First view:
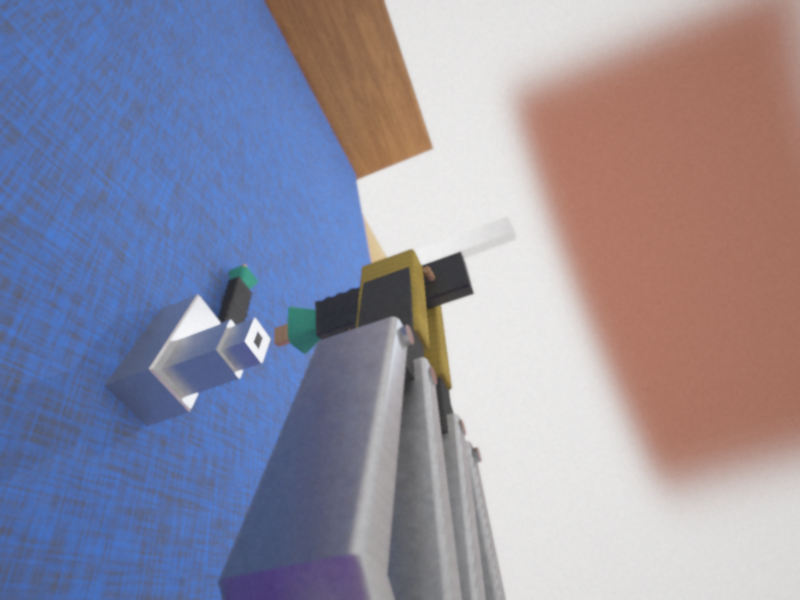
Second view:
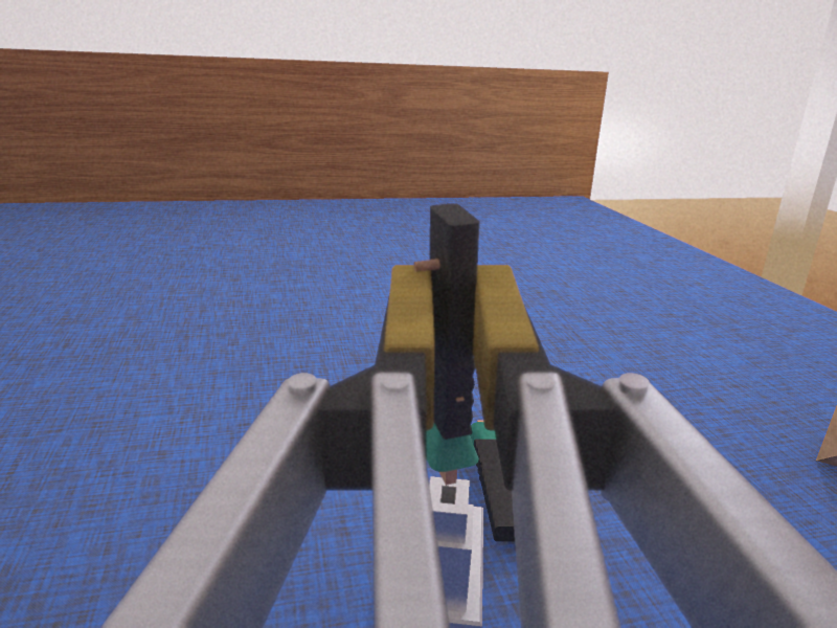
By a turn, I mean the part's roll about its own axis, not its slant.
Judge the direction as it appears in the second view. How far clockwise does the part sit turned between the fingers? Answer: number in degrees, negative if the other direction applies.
-17
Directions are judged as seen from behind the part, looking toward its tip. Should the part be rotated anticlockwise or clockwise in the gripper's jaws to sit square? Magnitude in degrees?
Clockwise, 17°
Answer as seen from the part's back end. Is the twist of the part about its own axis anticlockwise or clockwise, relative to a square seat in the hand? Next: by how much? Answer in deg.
Anticlockwise, 17°
